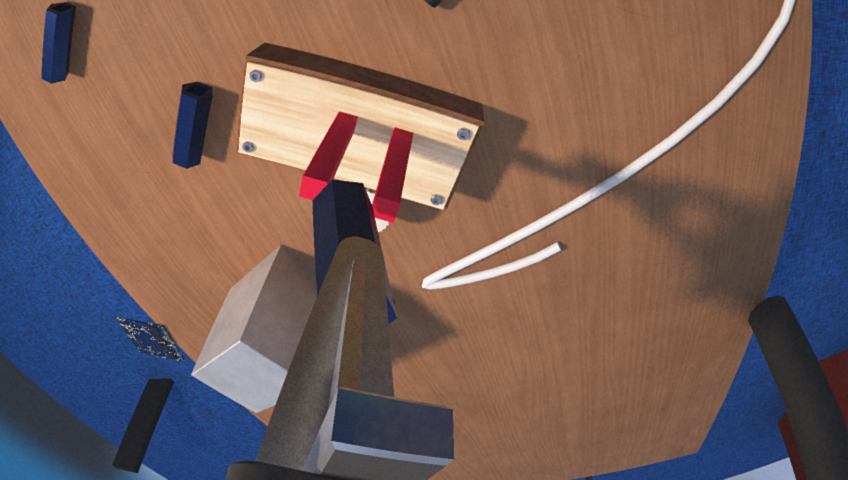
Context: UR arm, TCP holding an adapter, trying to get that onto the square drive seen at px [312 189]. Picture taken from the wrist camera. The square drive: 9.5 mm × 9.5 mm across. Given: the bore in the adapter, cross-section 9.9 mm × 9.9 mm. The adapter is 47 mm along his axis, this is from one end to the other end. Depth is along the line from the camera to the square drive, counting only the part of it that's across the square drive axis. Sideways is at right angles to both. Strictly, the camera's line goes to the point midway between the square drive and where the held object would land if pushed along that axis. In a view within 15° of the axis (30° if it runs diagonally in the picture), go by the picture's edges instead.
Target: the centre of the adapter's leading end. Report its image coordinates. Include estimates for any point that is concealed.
[342, 202]
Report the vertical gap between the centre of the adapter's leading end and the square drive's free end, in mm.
12
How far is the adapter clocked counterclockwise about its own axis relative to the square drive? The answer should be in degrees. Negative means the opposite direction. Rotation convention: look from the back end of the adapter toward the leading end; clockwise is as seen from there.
+1
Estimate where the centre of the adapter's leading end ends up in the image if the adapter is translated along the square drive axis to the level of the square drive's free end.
[349, 183]
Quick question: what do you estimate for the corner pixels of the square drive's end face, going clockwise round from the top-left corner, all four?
[302, 175], [327, 182], [323, 203], [298, 196]
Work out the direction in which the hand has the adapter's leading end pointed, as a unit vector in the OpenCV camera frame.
[-0.22, -0.67, 0.71]
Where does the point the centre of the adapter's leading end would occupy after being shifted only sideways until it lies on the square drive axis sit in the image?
[303, 209]
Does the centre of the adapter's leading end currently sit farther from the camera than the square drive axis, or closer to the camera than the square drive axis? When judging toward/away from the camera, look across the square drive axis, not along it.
Closer
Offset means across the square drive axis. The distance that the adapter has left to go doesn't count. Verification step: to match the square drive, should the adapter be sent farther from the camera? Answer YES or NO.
YES
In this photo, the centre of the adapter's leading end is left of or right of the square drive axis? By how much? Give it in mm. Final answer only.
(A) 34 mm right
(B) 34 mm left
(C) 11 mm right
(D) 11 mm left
C
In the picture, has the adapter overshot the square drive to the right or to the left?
It has overshot to the right.
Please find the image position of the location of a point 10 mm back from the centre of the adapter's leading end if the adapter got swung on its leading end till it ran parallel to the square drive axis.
[335, 221]
